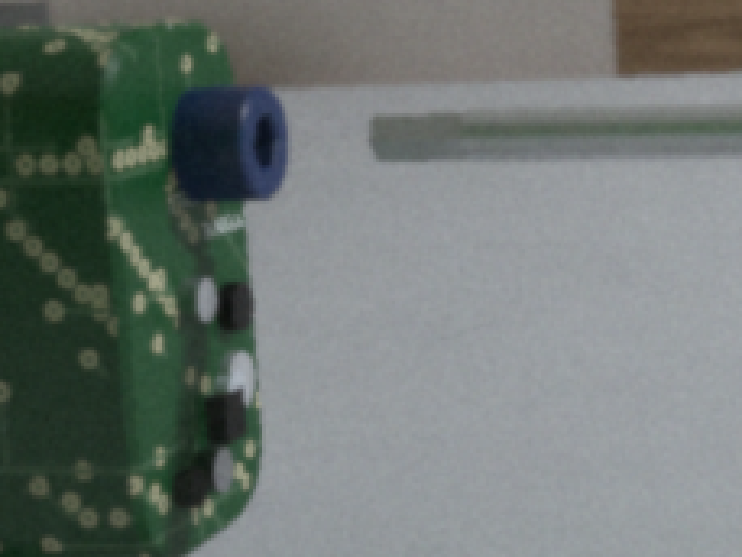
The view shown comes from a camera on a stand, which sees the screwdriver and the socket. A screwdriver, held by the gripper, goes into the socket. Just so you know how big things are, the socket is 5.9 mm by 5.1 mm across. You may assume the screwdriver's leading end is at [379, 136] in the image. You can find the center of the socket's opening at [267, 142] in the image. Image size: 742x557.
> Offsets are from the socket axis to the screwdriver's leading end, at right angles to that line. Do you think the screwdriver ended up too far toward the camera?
No
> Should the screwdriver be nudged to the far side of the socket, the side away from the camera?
No
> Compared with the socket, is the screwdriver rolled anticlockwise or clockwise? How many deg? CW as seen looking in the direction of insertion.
Hard to tell from this view: somewhere between 13° clockwise and 15° anticlockwise. A closer look or another angle would help.
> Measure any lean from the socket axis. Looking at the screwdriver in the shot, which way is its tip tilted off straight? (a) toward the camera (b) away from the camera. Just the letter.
b
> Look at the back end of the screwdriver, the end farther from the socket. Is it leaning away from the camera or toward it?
Toward it
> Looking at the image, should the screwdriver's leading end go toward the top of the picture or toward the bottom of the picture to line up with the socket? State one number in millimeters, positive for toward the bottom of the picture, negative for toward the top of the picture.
0.3
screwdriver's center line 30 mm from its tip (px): [662, 131]
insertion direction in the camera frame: [-0.99, 0.03, 0.15]
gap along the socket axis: 10.5 mm
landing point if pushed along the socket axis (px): [280, 139]
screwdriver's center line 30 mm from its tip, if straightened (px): [670, 128]
